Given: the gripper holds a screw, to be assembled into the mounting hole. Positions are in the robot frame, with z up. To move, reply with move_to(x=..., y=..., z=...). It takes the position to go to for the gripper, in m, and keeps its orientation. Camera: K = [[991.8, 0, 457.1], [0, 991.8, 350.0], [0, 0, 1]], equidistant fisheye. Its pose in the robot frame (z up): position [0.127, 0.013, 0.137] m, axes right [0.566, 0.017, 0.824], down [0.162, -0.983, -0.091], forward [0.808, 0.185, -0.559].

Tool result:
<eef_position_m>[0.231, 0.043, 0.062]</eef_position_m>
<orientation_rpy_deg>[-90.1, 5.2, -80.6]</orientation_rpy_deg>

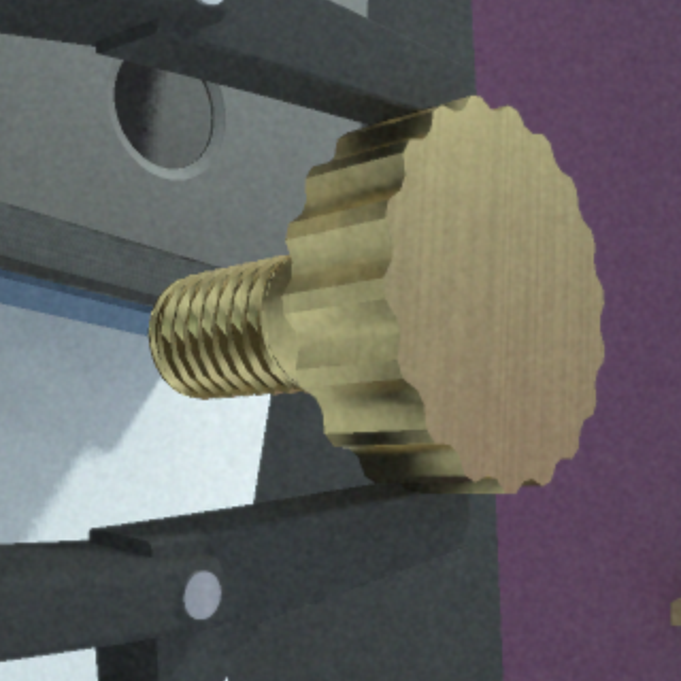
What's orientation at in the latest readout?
[-90.1, 5.2, -80.6]
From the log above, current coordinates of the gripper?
[0.231, 0.043, 0.062]
